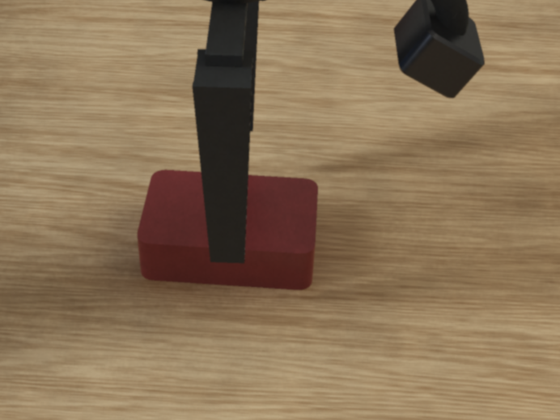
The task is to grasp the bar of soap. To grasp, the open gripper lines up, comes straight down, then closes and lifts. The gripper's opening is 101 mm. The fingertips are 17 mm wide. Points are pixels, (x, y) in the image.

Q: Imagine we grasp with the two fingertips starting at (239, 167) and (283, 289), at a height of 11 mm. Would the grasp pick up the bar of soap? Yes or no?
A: Yes
